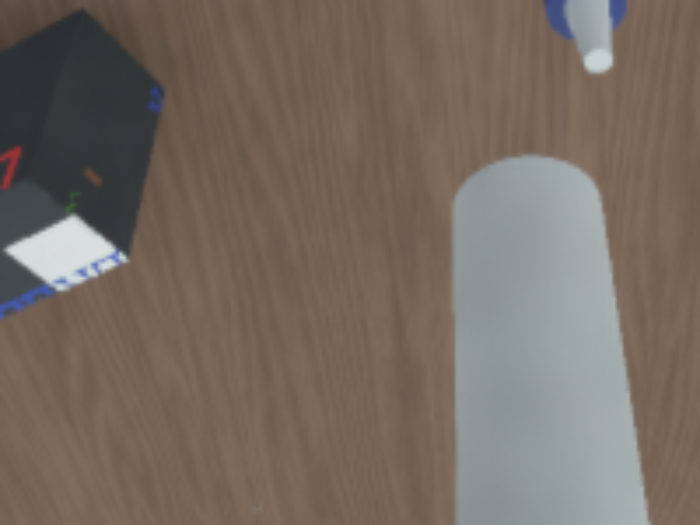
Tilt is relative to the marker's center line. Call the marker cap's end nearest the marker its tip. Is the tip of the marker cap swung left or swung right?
It's swung right.

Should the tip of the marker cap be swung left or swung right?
It should be swung left.

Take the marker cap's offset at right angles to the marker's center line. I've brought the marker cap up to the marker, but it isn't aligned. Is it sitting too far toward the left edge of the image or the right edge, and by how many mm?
The left edge, 10.6 mm

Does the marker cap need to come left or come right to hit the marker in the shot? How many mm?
Right, 10.6 mm
